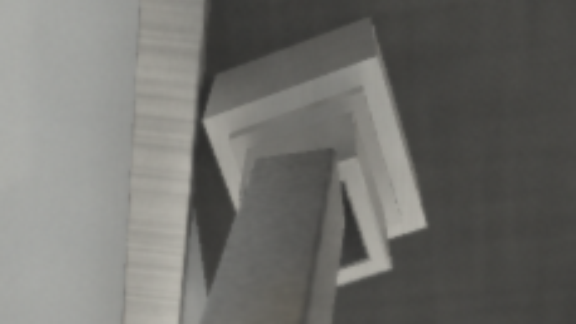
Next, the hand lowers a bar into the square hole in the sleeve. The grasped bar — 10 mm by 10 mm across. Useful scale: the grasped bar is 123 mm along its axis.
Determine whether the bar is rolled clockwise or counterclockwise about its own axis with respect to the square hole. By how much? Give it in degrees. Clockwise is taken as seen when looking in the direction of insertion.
11.0 degrees clockwise
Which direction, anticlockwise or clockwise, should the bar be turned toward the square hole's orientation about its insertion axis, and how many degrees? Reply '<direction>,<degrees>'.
anticlockwise,11.0
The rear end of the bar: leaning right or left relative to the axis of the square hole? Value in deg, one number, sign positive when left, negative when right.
3.6
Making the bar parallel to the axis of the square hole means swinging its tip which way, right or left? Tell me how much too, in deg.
3.6 degrees left
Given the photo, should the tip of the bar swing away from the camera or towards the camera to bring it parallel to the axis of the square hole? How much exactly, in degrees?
1.1 degrees away
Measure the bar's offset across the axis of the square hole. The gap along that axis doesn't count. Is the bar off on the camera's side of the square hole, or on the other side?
the camera's side
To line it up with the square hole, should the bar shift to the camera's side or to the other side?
the other side
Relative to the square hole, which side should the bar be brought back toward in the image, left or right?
Right
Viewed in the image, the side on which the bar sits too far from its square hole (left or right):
Left
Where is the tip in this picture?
(299, 193)
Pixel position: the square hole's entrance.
(316, 234)
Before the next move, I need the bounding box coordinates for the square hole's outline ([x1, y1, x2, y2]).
[263, 182, 368, 284]
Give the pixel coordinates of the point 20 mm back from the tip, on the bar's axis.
(285, 257)
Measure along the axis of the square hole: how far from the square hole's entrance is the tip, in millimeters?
3.9 mm
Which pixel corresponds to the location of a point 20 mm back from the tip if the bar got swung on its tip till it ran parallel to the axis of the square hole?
(296, 254)
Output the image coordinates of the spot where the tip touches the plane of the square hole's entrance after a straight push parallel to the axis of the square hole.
(300, 183)
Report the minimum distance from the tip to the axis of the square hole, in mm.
7.0
